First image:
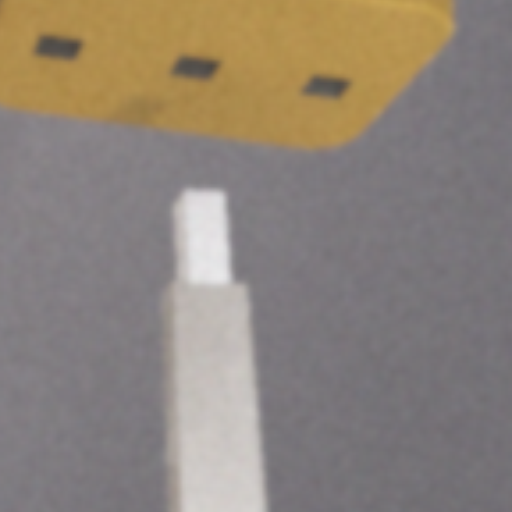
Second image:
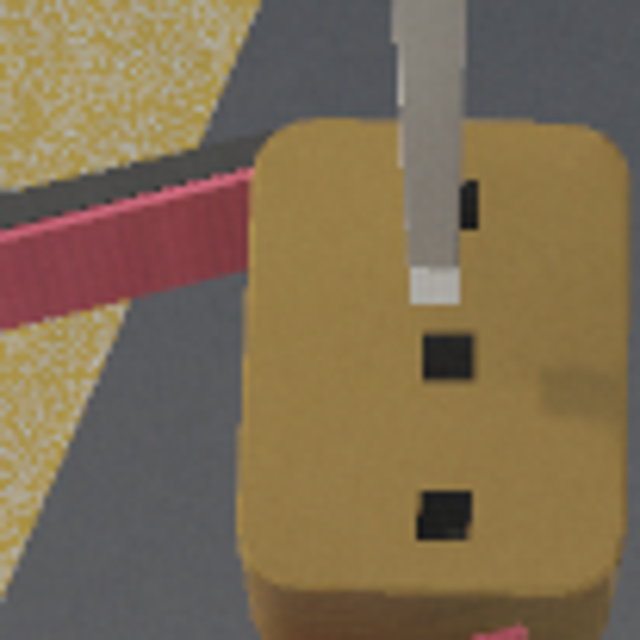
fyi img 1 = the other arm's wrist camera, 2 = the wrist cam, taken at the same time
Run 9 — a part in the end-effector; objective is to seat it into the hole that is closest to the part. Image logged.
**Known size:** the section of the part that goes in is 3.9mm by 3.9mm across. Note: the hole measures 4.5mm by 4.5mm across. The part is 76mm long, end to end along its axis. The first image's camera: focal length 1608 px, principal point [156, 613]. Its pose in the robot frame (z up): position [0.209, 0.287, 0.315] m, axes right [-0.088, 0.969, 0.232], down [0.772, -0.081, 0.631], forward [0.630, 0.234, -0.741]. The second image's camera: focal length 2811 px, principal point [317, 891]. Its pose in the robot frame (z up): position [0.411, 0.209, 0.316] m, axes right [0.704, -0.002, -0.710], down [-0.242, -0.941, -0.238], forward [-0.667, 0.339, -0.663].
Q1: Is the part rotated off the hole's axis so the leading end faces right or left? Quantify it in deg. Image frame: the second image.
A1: right, 1 deg
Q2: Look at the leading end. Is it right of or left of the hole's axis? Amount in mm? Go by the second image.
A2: left, 1.3 mm
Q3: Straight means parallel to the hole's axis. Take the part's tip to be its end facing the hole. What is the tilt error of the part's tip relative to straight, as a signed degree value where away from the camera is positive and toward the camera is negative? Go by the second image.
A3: -4°
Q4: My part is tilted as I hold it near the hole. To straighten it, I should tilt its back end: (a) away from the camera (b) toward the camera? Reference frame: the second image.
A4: b
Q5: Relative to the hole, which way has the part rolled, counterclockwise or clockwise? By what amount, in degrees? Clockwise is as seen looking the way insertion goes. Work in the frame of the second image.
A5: Can't tell exactly from this view: probably between 21 deg clockwise and 11 deg counterclockwise. A closer look or another angle would help.
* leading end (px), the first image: [198, 199]
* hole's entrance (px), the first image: [195, 68]
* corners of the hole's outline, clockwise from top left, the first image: [180, 54], [222, 61], [209, 80], [167, 74]
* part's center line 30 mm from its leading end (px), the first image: [216, 493]
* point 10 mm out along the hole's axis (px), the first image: [193, 161]
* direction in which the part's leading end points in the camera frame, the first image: [-0.05, -0.99, 0.13]
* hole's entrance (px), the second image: [448, 357]
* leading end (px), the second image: [434, 283]
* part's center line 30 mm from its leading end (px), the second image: [432, 75]
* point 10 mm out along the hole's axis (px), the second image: [450, 309]
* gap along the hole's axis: 14.5 mm
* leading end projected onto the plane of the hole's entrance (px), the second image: [433, 355]
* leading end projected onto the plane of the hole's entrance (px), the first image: [200, 62]
